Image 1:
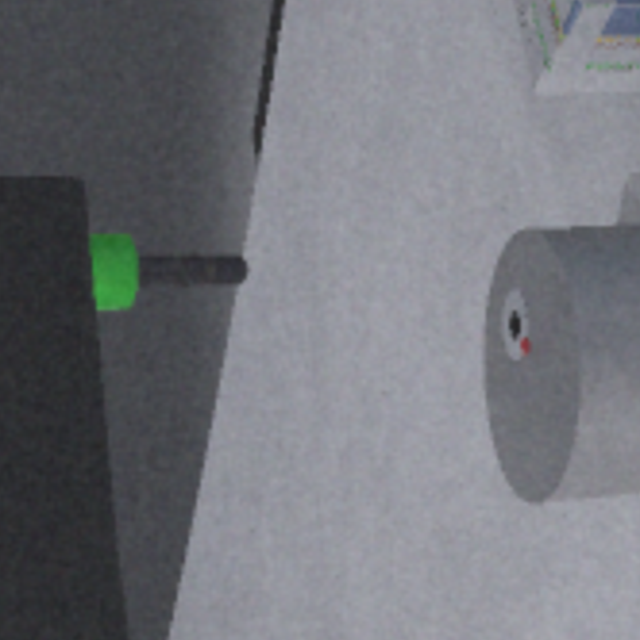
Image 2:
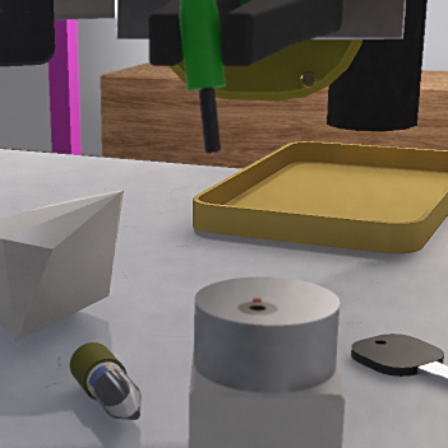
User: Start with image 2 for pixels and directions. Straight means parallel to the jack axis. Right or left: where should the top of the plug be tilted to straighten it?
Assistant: right

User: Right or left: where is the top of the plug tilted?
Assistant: left

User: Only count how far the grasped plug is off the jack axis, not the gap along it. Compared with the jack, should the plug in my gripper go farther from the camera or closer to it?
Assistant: It should go closer to the camera.

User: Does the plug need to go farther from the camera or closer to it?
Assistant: Closer to the camera, by 2.5 mm.

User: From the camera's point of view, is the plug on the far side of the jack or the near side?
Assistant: The far side

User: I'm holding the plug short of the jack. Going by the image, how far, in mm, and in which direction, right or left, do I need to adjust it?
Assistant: 10.6 mm, right

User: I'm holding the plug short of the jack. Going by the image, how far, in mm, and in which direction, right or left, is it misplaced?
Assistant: 10.6 mm, left

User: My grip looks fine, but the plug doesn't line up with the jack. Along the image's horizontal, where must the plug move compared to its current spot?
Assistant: To the right of it.

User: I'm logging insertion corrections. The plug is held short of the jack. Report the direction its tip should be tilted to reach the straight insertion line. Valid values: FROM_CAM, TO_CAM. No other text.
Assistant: FROM_CAM

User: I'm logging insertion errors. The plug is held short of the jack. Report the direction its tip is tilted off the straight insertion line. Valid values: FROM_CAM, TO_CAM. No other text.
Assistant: TO_CAM

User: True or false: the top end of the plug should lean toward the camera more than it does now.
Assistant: True
